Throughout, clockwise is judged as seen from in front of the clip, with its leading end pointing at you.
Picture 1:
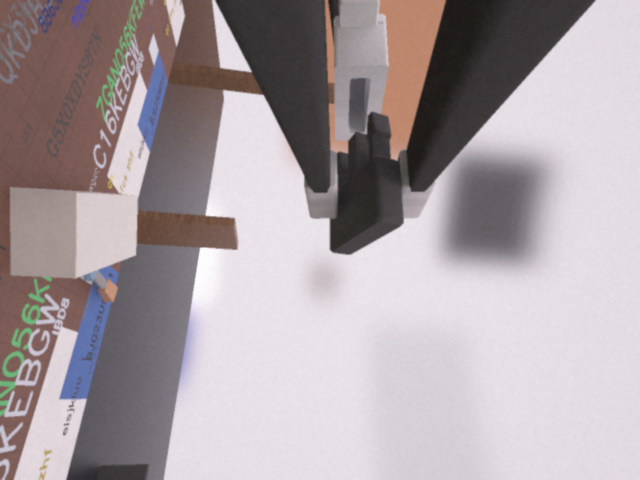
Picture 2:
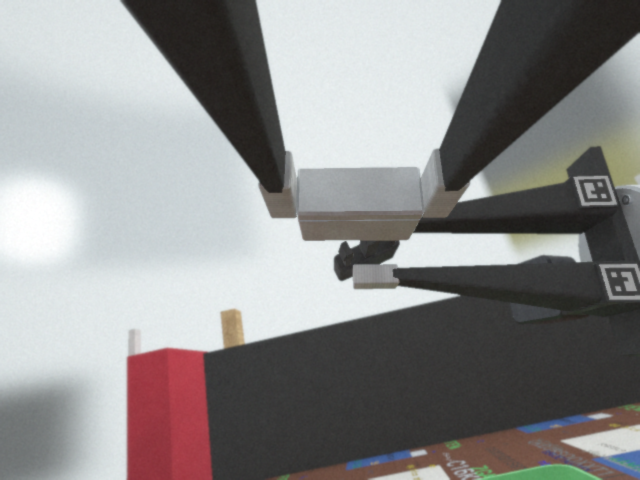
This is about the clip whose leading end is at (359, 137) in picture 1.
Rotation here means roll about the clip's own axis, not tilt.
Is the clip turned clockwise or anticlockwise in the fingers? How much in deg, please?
25° anticlockwise
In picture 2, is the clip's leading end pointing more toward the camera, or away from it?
toward
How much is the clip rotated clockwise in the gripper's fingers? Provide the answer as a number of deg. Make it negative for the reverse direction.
-25
